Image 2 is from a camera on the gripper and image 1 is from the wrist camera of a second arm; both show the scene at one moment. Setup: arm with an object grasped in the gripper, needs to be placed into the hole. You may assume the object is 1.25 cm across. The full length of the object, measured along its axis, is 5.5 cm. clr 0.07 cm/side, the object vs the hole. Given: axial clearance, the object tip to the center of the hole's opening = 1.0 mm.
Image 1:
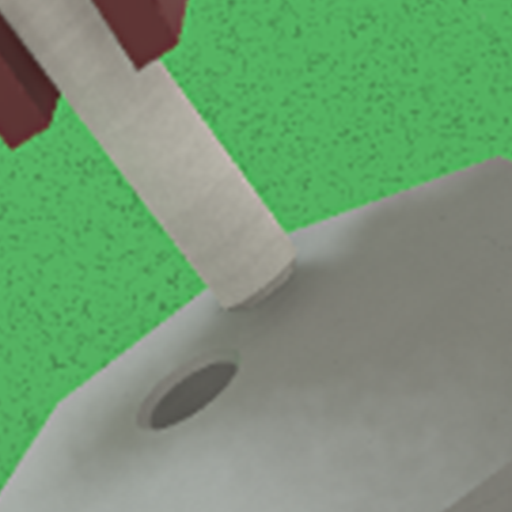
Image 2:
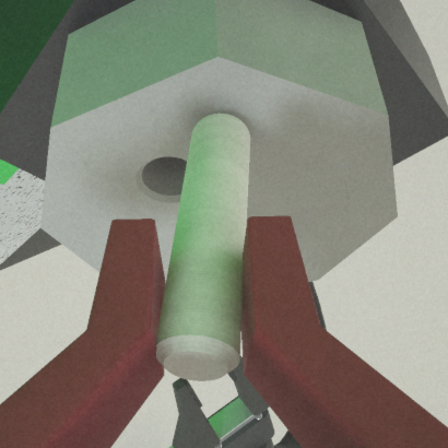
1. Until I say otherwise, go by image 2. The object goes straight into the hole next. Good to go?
Not yet. Tilt the object's tail end 6° to the right and 8° further from the camera, pivoting on its tip. Shift the object 11.9 mm to the left and 15.4 mm further from the camera. Then guide it straight in.
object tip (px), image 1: (266, 287)
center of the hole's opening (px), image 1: (187, 388)
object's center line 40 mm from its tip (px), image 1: (83, 40)
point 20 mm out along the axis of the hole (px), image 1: (103, 269)
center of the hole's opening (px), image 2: (169, 181)
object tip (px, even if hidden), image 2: (221, 135)
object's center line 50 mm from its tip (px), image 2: (198, 338)
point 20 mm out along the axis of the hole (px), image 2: (168, 250)
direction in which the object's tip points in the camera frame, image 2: [0.10, -0.81, 0.58]
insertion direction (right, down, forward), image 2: [-0.01, -0.89, 0.45]
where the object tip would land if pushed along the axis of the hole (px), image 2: (221, 132)
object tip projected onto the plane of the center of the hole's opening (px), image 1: (270, 293)
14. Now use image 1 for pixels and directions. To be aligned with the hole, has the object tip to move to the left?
yes
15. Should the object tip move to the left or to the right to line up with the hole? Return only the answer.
left
